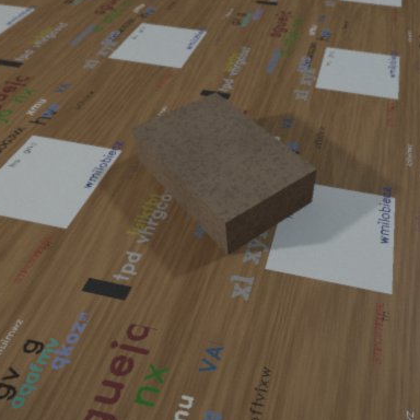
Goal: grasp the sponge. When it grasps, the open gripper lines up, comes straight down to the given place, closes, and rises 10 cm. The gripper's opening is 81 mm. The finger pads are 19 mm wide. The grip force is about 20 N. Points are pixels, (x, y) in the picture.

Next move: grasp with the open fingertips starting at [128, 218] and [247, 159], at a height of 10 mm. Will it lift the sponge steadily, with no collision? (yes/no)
no
